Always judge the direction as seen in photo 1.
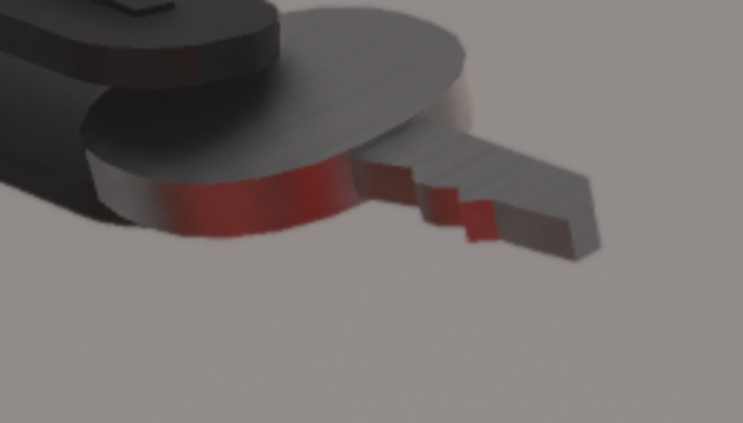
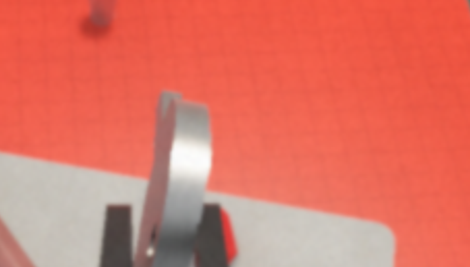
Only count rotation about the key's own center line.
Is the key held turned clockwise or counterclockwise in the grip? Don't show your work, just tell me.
Counterclockwise
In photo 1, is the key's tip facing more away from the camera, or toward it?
Toward
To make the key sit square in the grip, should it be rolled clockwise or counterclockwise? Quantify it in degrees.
13° clockwise
